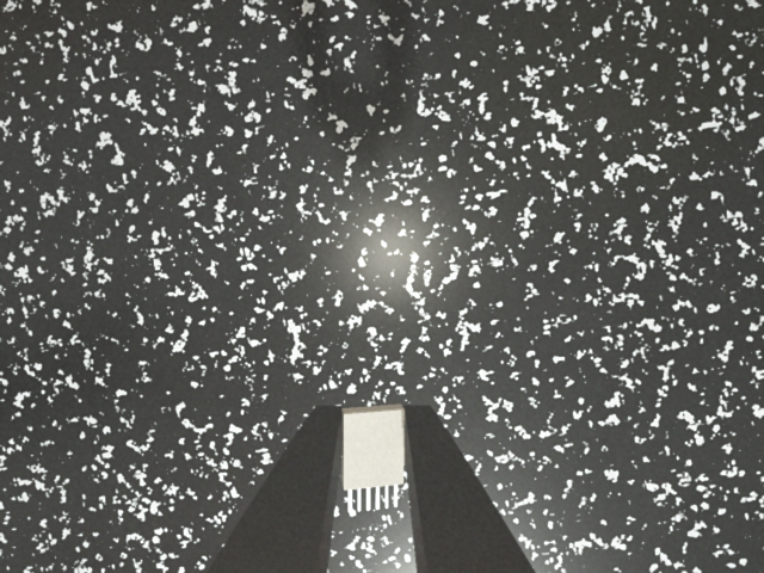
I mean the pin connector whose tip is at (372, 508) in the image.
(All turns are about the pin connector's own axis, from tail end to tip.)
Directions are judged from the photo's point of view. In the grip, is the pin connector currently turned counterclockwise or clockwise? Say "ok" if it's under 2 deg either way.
Counterclockwise
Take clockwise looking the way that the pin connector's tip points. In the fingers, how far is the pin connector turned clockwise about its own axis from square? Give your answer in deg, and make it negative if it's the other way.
-11
